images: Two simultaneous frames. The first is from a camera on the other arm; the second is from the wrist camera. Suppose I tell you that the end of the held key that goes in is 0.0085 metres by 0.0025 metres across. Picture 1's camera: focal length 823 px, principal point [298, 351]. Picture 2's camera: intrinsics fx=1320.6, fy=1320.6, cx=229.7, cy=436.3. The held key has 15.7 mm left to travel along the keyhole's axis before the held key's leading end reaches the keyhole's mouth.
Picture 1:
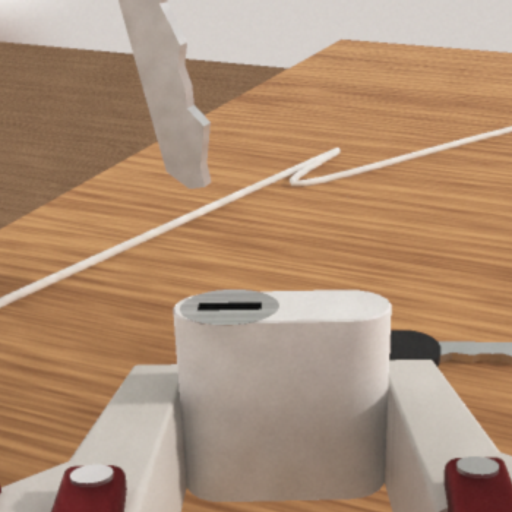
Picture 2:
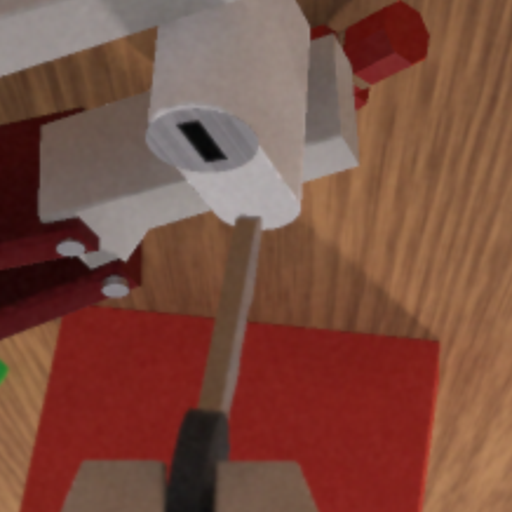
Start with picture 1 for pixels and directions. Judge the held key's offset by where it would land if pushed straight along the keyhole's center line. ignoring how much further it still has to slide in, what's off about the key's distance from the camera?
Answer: it's too far
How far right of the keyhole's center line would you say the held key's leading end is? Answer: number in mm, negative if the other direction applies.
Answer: -3.3
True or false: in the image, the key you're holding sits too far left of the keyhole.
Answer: True
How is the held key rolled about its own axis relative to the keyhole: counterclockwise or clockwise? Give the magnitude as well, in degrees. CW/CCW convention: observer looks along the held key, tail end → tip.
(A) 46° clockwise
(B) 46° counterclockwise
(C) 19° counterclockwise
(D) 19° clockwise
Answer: D
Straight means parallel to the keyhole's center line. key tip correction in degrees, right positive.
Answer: -11
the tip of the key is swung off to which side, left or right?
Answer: right
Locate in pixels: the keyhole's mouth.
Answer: [229, 306]
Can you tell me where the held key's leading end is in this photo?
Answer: [200, 185]
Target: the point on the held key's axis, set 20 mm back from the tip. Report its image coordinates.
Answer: [163, 45]
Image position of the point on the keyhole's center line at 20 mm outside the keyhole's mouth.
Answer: [223, 168]
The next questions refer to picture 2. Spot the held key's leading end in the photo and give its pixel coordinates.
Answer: [251, 222]
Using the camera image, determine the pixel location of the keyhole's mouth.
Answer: [202, 141]
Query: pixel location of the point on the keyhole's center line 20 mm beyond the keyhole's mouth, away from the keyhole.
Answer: [190, 281]
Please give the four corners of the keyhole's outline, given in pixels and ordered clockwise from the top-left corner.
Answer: [175, 123], [198, 119], [228, 158], [205, 162]
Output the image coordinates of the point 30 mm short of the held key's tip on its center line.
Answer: [210, 439]
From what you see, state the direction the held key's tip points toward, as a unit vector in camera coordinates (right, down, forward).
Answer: [0.16, -0.85, 0.50]
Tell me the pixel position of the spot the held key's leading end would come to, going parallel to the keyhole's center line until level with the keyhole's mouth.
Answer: [259, 110]
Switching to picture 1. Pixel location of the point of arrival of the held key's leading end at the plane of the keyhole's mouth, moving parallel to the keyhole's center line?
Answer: [206, 285]
